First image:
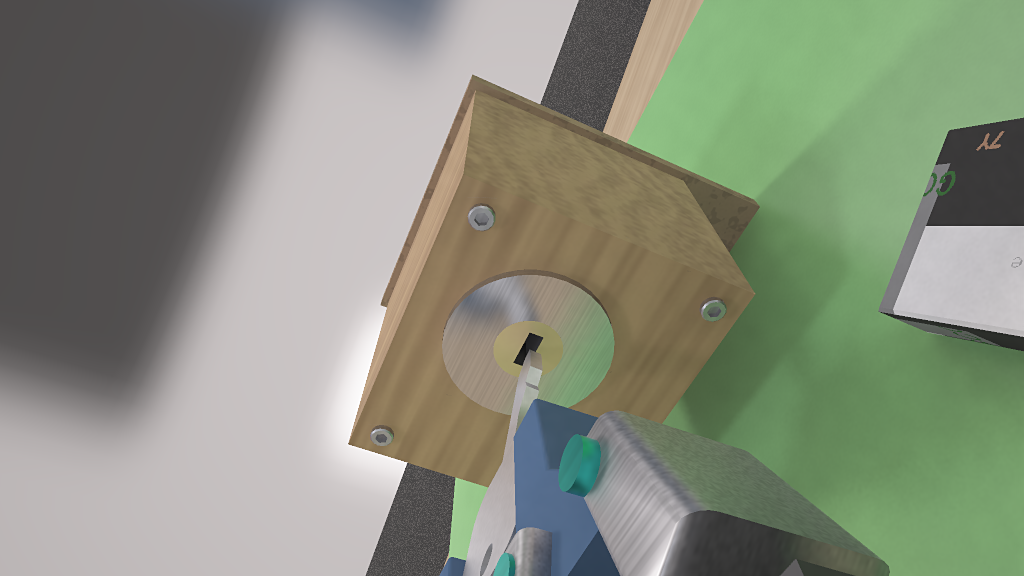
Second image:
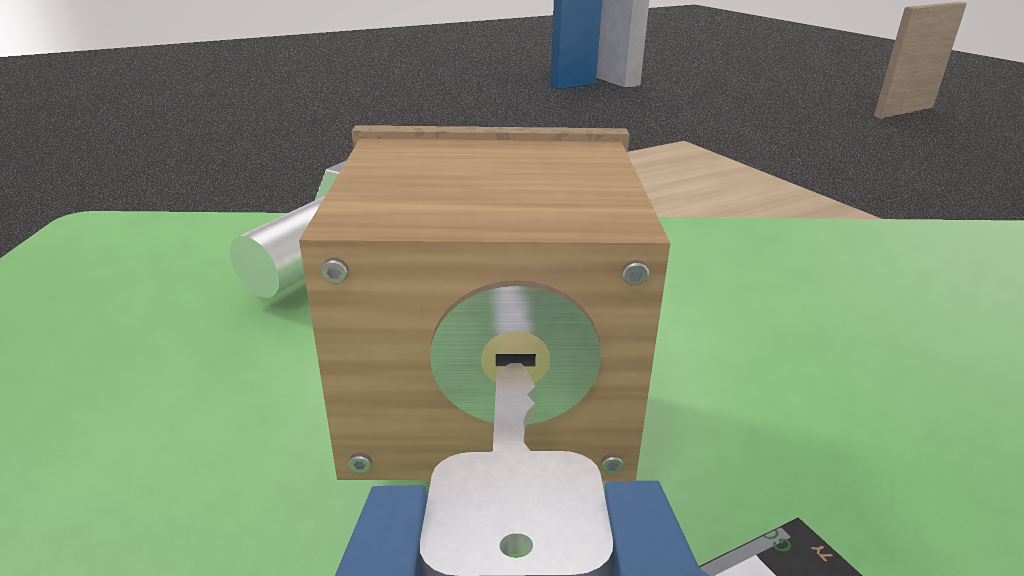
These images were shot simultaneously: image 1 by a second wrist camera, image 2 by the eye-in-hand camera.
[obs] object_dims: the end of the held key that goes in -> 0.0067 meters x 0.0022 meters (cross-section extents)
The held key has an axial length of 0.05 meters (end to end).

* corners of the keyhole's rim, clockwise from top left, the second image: x=495, y=353, x=535, y=354, x=535, y=366, x=495, y=366
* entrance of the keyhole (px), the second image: x=515, y=360
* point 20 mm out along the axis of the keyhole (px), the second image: x=517, y=435
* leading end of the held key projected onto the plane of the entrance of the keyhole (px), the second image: x=515, y=364
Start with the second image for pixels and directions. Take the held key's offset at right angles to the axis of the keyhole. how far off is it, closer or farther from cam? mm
farther, 1 mm
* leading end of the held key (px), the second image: x=515, y=368
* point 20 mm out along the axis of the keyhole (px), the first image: x=532, y=424
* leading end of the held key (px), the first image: x=533, y=356
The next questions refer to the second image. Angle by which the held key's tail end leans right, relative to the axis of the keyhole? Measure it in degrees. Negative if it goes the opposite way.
-1
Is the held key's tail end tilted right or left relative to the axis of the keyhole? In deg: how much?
left, 1 deg
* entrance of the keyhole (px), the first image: x=528, y=350
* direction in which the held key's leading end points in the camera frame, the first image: [0.12, -0.46, 0.88]
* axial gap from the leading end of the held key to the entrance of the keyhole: 1 mm
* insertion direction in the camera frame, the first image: [-0.01, -0.50, 0.87]
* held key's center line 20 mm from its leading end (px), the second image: x=515, y=431
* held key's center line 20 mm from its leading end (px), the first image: x=521, y=427
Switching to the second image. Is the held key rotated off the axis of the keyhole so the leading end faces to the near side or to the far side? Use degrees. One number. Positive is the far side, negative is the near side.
8
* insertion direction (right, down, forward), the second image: [-0.01, -0.50, 0.87]
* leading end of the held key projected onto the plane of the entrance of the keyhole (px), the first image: x=532, y=351
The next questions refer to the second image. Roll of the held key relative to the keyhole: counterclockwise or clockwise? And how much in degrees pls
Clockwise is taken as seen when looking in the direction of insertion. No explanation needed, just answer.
counterclockwise, 2 deg
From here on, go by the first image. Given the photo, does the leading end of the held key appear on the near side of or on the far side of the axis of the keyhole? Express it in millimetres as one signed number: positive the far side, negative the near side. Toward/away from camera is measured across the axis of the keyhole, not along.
0
